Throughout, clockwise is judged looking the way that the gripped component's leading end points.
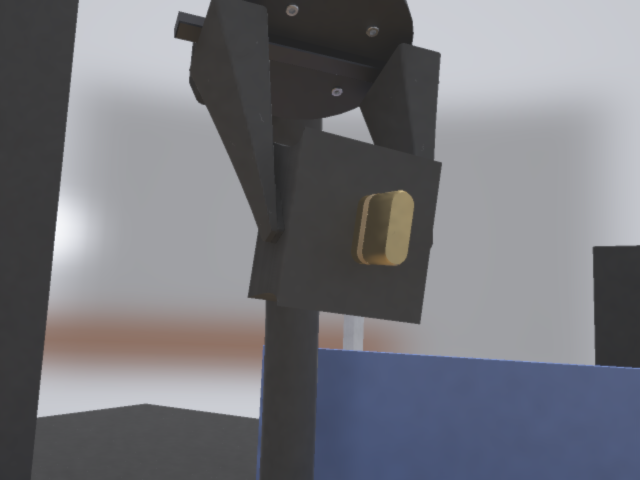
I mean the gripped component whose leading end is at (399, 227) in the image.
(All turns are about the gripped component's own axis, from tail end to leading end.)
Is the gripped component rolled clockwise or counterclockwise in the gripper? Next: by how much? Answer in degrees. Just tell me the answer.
counterclockwise, 4°
